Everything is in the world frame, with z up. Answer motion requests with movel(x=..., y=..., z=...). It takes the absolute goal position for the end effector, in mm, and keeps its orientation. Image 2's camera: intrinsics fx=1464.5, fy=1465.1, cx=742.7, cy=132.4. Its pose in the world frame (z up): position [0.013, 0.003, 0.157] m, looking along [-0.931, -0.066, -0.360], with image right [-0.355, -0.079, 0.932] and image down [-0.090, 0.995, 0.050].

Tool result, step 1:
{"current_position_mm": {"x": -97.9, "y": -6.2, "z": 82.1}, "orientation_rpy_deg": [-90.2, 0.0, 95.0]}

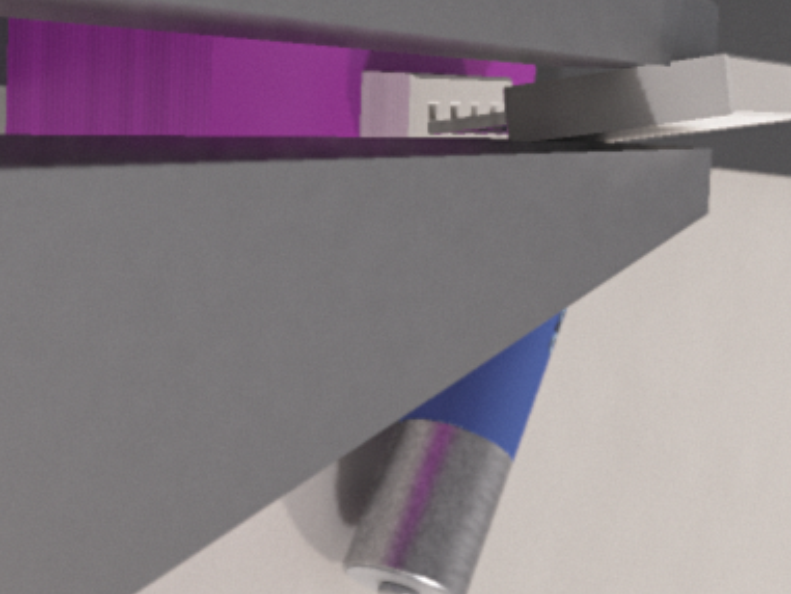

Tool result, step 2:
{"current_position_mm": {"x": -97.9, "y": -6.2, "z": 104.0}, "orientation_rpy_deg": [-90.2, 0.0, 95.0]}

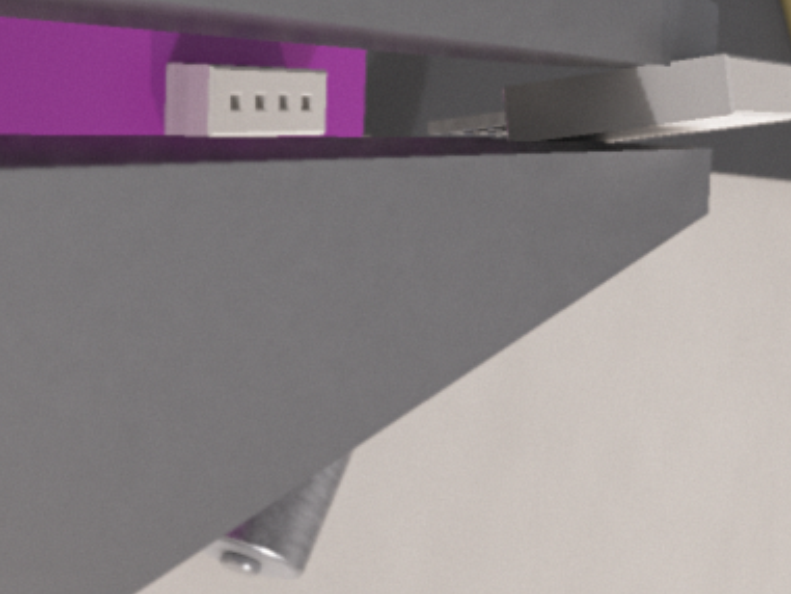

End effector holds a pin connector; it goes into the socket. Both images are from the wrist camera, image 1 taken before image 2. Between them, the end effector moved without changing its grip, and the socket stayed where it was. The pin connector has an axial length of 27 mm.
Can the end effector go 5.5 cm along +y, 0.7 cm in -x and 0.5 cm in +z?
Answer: movel(x=-104.9, y=48.8, z=109.0)
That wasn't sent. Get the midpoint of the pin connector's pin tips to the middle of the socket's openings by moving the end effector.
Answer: movel(x=-108.9, y=-8.5, z=75.1)
